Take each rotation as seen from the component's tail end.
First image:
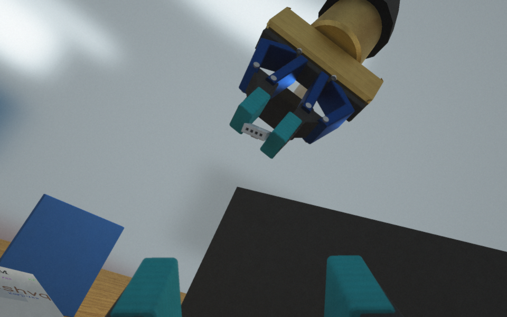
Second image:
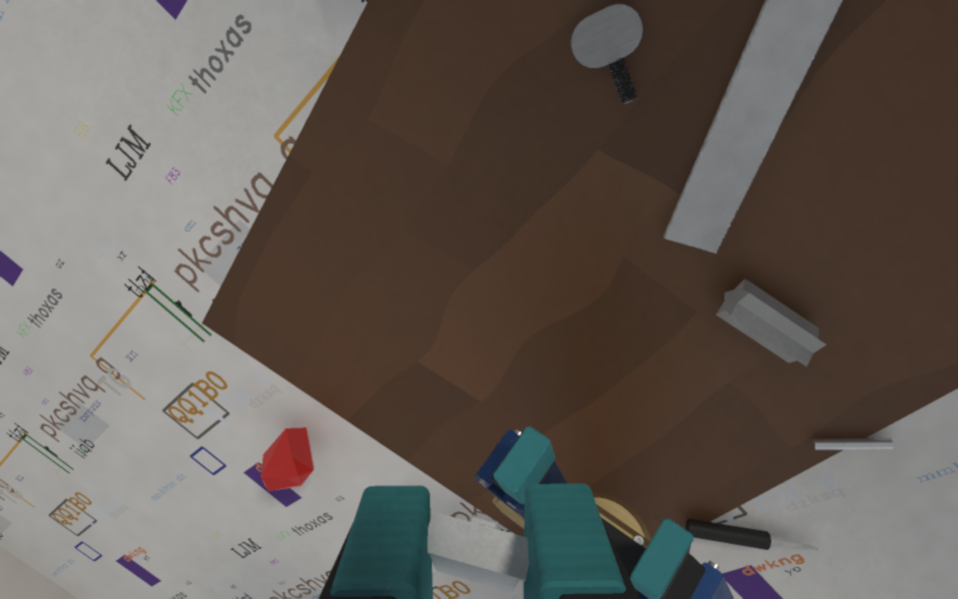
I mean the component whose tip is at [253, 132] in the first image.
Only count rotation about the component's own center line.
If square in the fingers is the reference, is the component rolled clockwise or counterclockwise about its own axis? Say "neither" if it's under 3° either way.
Clockwise

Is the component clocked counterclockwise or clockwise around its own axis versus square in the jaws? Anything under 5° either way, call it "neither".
Clockwise
